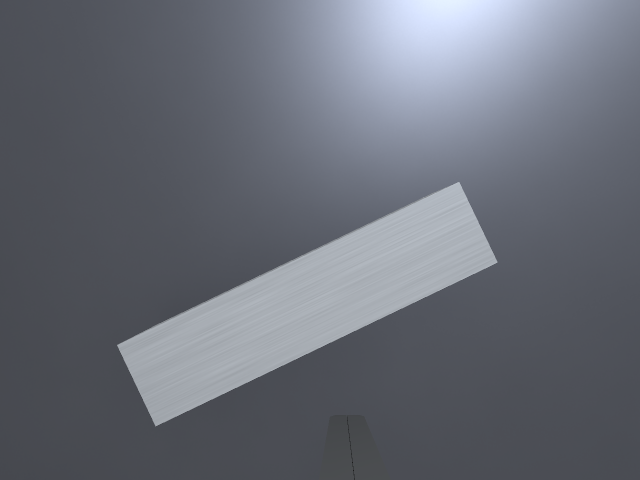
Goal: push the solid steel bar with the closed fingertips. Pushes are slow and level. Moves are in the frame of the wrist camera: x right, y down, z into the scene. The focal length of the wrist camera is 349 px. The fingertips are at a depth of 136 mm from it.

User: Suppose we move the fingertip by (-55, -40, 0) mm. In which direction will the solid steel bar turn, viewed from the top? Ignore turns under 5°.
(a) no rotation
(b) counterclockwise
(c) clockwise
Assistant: c

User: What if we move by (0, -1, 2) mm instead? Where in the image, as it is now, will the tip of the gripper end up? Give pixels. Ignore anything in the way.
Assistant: (347, 415)

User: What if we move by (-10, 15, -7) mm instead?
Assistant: (321, 469)
